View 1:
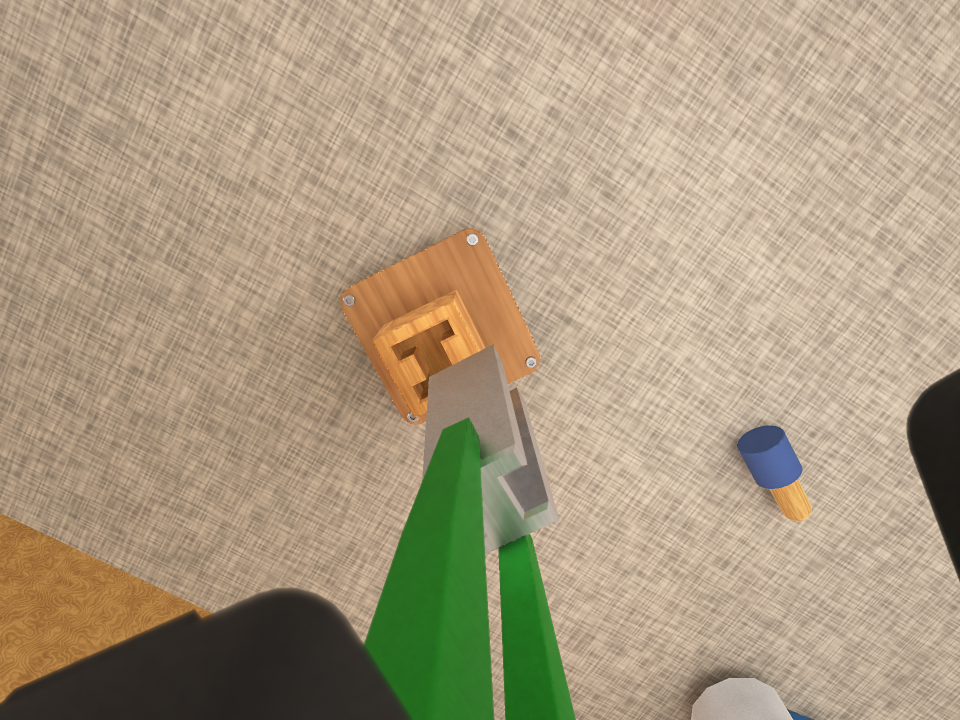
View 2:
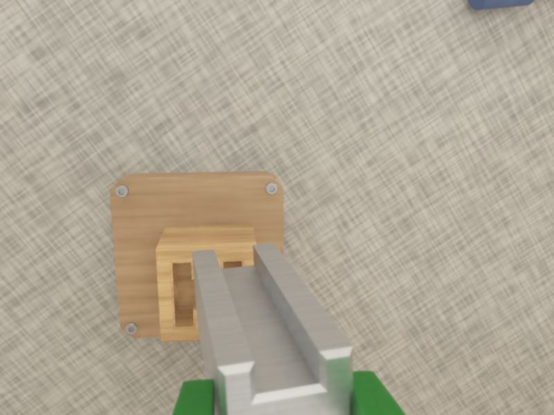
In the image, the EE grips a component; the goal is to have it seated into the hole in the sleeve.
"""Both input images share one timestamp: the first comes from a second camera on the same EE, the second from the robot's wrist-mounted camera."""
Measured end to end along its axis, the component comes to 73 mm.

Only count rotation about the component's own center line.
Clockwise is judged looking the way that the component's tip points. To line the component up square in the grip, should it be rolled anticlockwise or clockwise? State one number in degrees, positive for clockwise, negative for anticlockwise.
+2.1
